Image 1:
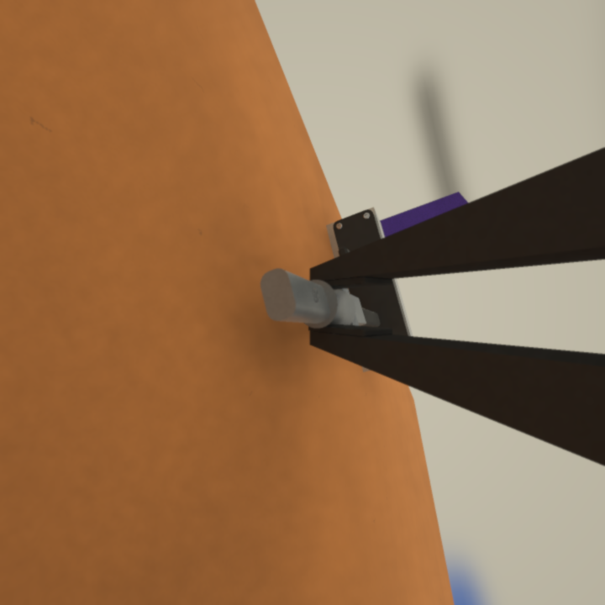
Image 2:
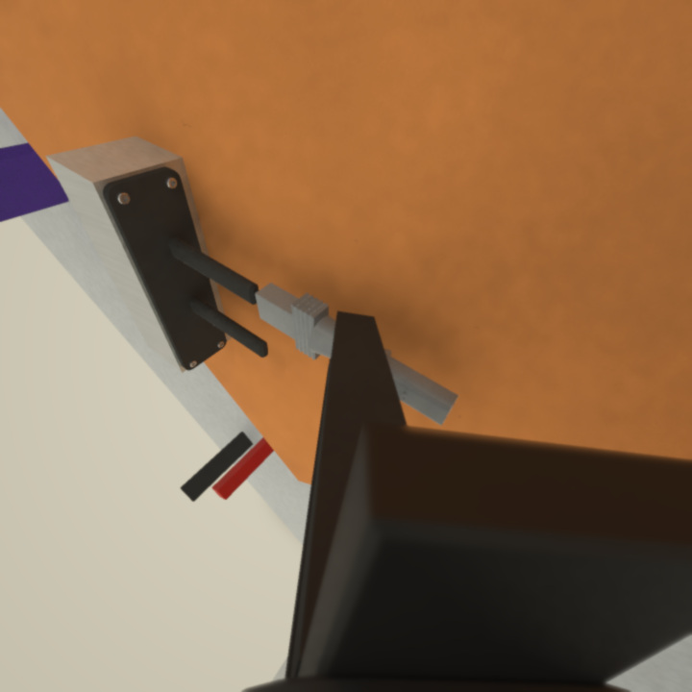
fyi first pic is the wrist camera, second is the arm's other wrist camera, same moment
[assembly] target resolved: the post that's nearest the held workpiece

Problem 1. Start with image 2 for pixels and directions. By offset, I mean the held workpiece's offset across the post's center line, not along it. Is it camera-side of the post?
No.

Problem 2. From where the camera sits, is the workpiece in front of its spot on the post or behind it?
behind

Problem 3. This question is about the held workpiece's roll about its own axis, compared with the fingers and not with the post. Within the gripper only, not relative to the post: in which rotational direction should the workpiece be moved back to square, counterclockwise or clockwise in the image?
Clockwise
